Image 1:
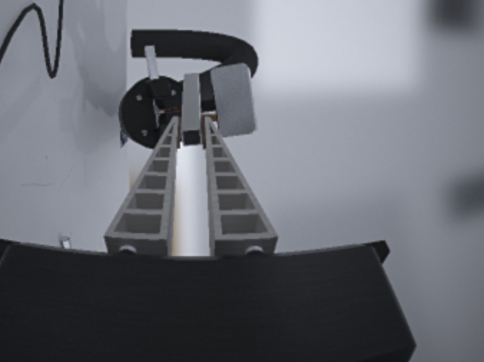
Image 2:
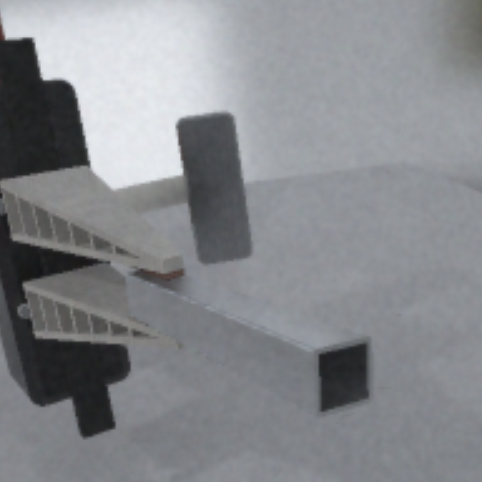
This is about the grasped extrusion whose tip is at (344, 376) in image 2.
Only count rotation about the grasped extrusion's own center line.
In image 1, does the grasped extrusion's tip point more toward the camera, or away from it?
Away
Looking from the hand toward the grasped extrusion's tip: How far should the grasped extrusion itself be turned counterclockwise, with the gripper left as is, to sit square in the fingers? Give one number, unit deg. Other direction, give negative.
-6
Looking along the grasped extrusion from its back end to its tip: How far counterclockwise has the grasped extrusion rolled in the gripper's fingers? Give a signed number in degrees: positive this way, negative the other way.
6
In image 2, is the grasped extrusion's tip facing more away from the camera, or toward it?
Toward
